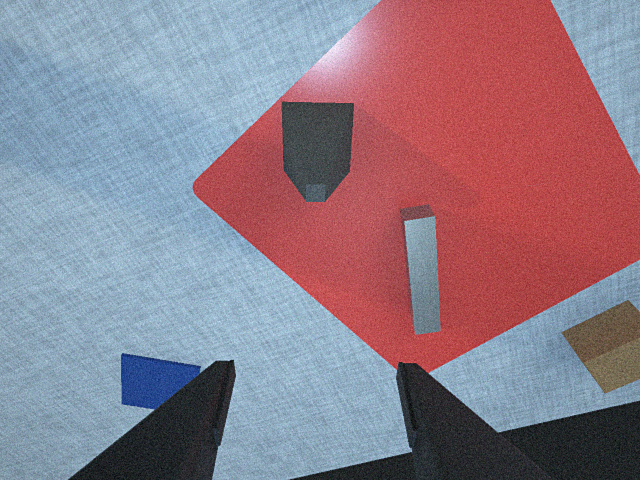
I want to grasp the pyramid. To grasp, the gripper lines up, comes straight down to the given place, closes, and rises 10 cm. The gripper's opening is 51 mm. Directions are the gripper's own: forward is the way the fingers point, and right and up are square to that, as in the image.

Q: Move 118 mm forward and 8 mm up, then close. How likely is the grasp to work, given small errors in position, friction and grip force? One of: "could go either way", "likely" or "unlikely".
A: likely
